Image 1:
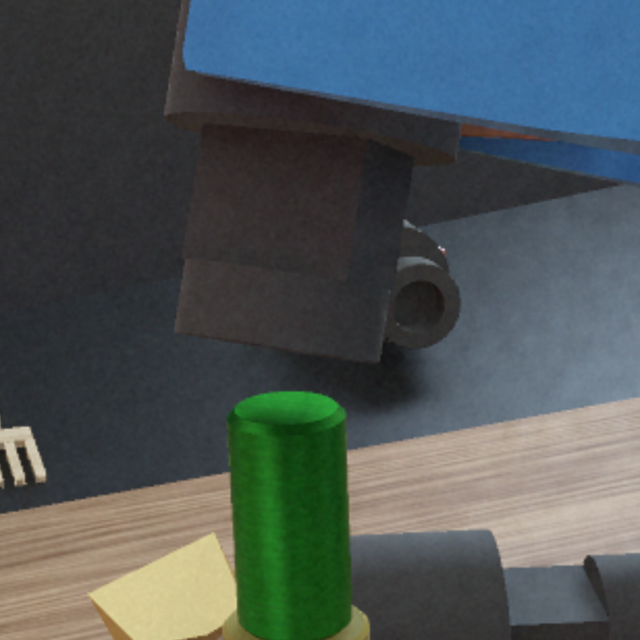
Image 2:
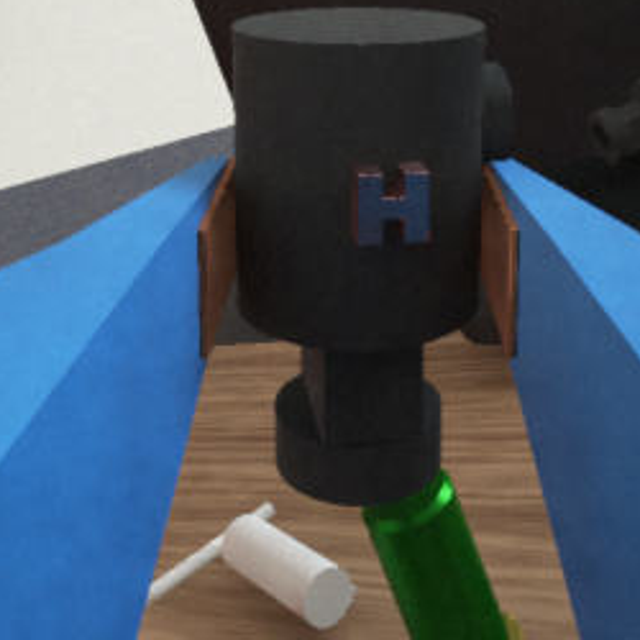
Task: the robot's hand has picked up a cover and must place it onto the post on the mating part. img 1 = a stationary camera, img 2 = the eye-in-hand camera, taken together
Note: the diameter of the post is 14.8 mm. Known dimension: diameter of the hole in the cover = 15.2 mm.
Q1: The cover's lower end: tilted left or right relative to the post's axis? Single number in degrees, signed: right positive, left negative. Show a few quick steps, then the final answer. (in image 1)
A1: Lower end at [276, 348]
30 mm back along its center line: [314, 101]
If it were straight, that would be at [264, 100]
The difference has a component of 50.9 px right
At about 8.54 px/mm, that's 50.9 / 8.54 = 6.0 mm
Its back end leans asin(6.0 / 30) = 12° that way, so its lower end points left
Answer: -12
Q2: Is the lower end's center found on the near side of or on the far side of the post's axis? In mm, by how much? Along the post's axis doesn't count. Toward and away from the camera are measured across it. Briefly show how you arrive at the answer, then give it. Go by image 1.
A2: Image 1: lower end at [276, 348], post at [285, 407]
Image 2: lower end at [358, 457], post at [404, 491]
Let g be the gap along the axis, d the offset away from image 1's camera, and s the offset to the right in image 1
s ≈ -0.8 mm
In image 1 it looks 7.2 mm out along the axis: 0.95 g + 0.33 d = 7.2
In image 2 it looks -4.5 mm across the axis (right is positive): 0.87 d + 0.49 s = -4.5
Solving: g = 9.2 mm, d = -4.7 mm
Answer: 4.7 mm to the near side
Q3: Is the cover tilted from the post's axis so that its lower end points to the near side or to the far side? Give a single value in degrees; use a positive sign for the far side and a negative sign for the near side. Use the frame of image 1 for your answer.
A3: -16
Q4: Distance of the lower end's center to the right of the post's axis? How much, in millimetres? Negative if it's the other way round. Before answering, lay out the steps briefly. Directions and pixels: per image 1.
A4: Lower end at [276, 348], post at [285, 407]
Gap along the axis ≈ 9.3 mm
Pushed straight on, it lands at [279, 420]
Its miss has a component of 6.7 px left
Scale that way ≈ 8.16 px/mm
Offset = 6.7 / 8.16 = 0.8 mm
Answer: -0.8
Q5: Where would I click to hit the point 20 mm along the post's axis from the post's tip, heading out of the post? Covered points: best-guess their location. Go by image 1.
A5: [278, 251]
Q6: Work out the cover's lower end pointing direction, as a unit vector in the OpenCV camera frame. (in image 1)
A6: [-0.15, 0.99, 0.01]
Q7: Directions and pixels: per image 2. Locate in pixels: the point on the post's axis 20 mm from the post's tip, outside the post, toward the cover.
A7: [359, 377]
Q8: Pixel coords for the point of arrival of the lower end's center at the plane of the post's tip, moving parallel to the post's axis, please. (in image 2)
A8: [379, 509]
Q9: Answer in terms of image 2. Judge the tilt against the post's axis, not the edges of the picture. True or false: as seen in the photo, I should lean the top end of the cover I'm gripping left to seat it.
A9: True
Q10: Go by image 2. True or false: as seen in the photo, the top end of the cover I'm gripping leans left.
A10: False
